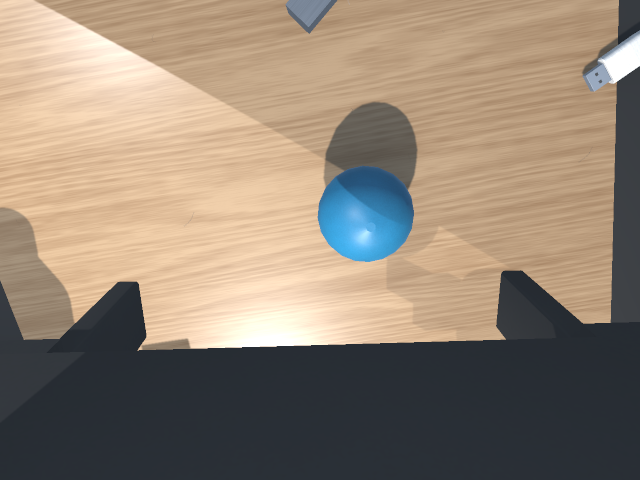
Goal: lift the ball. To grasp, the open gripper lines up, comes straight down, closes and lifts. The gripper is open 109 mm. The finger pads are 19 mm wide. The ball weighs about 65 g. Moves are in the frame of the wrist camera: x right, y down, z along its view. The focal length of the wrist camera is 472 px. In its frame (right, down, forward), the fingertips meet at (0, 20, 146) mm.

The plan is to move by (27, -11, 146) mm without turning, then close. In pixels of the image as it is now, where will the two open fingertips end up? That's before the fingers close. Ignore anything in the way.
(276, 257) and (452, 252)

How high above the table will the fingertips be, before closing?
39 mm

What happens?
It slips out of the fingers as they lift.
